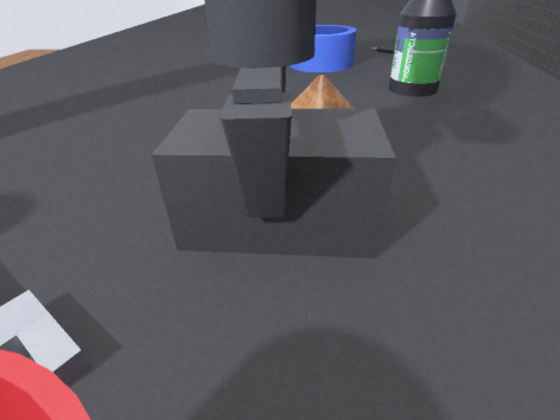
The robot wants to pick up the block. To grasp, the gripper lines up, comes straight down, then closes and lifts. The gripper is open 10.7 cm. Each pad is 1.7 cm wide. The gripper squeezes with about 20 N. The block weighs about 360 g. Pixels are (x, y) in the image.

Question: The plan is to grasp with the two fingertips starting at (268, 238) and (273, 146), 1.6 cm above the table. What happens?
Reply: It's held firmly, and lifts cleanly.
